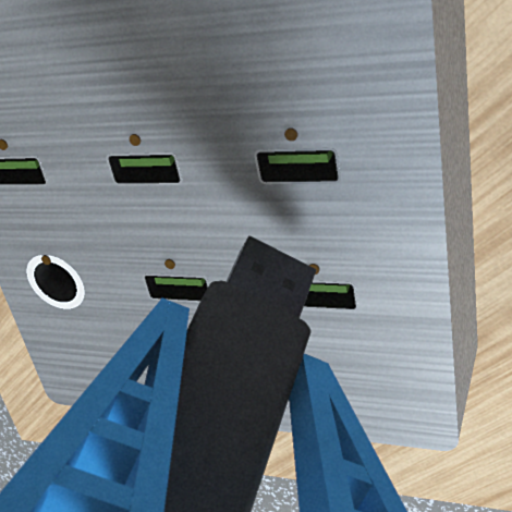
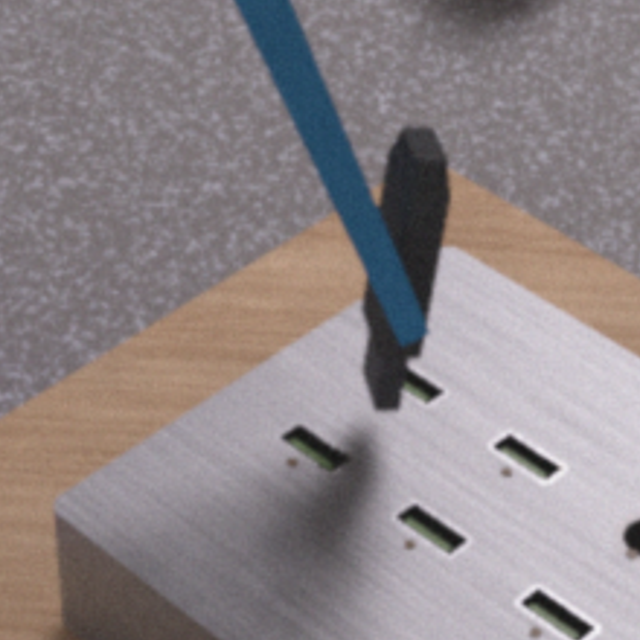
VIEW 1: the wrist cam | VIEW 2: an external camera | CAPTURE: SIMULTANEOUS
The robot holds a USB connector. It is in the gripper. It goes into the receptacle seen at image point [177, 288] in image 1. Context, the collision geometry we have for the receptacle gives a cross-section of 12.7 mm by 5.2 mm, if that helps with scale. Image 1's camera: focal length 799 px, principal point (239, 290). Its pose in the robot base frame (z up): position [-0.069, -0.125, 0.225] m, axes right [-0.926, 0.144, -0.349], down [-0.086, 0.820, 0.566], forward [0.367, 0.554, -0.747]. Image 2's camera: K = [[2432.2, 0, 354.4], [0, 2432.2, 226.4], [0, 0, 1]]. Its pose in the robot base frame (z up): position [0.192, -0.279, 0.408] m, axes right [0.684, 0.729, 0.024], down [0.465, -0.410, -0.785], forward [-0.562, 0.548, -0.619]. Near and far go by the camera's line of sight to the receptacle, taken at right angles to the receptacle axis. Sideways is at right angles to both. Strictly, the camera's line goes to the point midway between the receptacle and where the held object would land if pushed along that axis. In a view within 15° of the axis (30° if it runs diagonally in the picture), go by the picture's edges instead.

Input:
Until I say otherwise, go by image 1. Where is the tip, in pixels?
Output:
(278, 259)
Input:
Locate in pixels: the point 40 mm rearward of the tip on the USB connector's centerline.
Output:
(191, 474)
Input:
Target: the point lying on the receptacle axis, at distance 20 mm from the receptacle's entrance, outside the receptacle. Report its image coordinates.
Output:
(128, 356)
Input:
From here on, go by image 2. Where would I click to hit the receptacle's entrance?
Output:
(527, 457)
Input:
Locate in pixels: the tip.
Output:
(380, 391)
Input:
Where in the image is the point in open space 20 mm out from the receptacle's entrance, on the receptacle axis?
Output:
(535, 370)
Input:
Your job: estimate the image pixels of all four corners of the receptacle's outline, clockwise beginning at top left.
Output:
(489, 446), (509, 431), (565, 468), (545, 483)
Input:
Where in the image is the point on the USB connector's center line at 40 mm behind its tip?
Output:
(416, 192)
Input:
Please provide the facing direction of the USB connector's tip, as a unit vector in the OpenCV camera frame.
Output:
[-0.14, 0.85, 0.50]
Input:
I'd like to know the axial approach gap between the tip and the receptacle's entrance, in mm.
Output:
7 mm
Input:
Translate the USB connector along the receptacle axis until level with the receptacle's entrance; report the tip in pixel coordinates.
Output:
(379, 421)
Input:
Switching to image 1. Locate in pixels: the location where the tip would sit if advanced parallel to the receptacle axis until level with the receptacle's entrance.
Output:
(291, 237)
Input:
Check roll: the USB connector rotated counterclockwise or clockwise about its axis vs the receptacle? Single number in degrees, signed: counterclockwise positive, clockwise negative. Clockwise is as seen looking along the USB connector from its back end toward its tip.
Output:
-36
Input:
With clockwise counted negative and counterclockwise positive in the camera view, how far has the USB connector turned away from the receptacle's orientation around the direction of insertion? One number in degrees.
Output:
-36°
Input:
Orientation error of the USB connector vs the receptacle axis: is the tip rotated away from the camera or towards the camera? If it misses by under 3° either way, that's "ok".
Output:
towards
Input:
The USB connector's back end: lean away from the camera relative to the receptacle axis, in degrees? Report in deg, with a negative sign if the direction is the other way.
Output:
+8
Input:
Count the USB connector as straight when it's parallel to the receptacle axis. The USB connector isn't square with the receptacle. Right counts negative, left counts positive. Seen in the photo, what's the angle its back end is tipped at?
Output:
-7°
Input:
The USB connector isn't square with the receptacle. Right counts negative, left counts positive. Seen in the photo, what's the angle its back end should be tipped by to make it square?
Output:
7°
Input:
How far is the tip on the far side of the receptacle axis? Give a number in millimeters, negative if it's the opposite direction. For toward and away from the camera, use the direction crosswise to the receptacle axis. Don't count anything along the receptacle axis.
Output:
-24
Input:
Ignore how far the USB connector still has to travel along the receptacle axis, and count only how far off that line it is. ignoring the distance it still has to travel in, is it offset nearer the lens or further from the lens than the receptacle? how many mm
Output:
nearer the lens, 24 mm
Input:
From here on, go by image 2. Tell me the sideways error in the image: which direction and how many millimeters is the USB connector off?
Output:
Left, 26 mm
